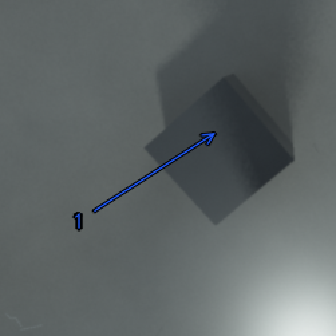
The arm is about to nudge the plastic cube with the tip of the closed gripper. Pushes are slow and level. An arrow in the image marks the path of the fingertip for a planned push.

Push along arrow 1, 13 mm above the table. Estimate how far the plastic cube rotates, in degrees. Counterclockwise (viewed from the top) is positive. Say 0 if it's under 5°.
-39
